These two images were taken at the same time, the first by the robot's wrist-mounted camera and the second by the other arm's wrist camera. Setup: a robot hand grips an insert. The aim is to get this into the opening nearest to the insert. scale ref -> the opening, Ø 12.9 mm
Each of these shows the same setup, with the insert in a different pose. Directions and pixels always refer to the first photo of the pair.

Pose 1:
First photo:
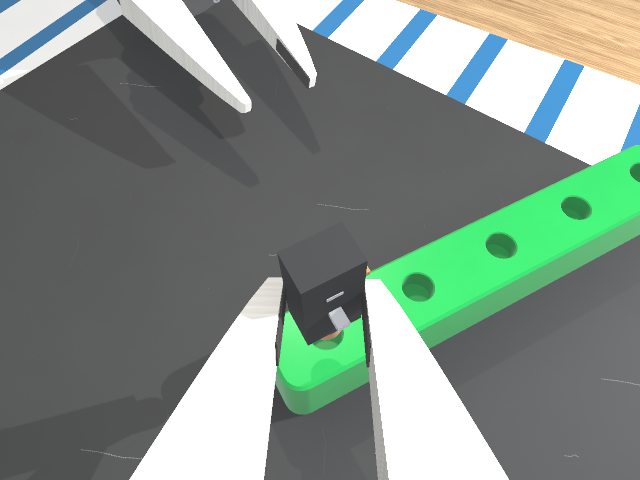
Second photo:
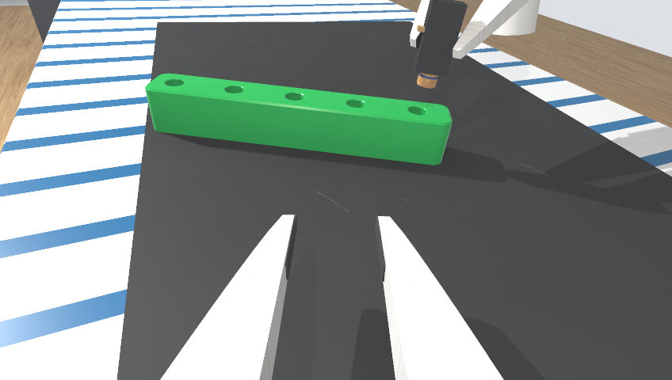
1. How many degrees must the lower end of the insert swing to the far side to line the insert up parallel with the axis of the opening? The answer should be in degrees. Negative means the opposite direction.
-4

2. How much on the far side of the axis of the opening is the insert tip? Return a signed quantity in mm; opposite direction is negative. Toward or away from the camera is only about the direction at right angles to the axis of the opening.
-3.9
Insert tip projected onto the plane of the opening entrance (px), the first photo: (324, 342)

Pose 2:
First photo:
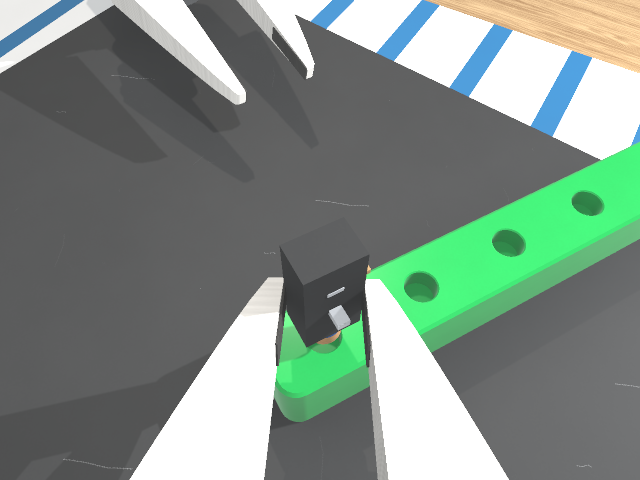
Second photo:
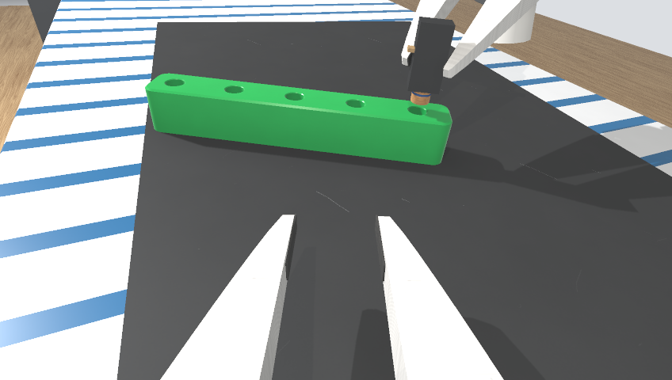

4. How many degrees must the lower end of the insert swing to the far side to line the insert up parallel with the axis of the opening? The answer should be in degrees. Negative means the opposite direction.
0

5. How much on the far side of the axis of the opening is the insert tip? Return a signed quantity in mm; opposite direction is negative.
0.0
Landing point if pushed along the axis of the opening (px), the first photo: (323, 335)

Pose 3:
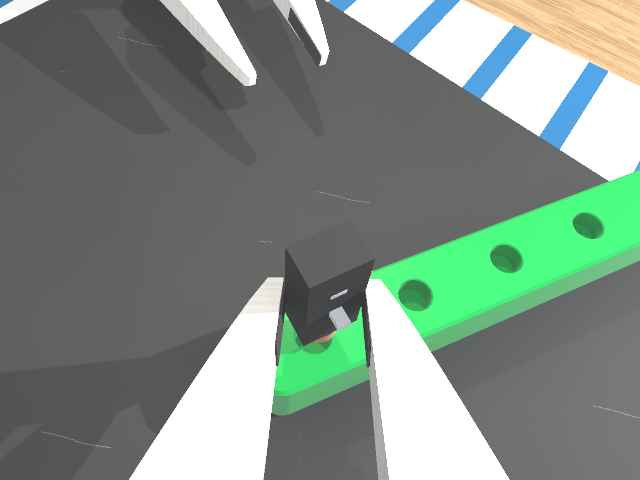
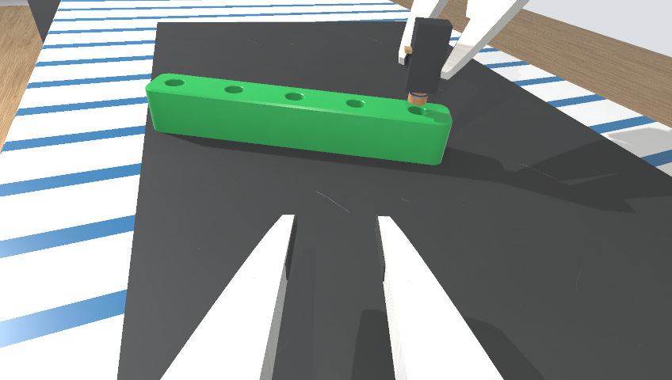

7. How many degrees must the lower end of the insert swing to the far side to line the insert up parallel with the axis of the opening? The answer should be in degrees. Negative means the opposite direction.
1

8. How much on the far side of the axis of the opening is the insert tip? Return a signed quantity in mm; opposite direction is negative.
1.3
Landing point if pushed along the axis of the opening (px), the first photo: (317, 332)

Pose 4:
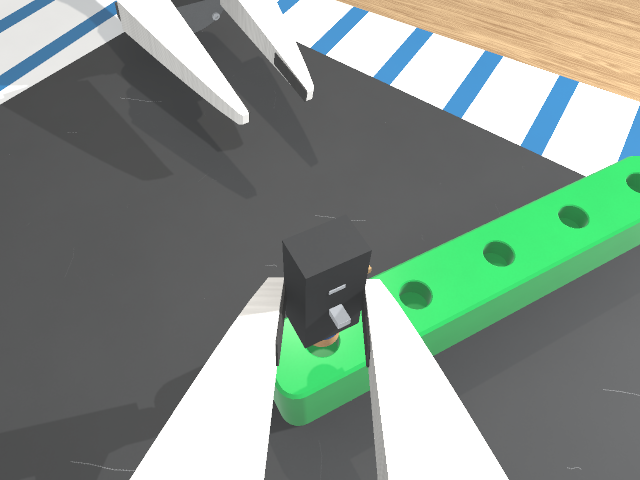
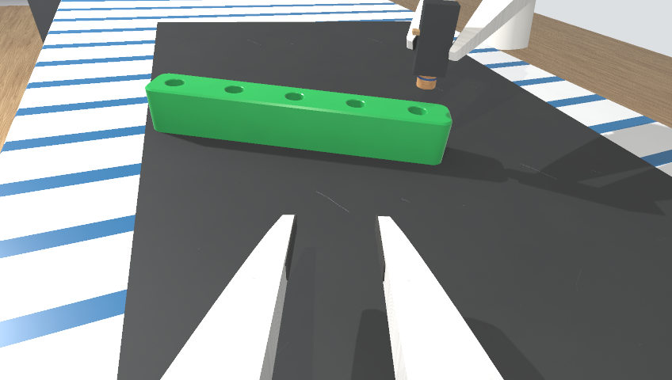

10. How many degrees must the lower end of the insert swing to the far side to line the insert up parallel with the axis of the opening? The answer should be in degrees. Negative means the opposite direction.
0

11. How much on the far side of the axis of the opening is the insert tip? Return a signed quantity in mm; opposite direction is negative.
-4.1
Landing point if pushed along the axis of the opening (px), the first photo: (321, 350)
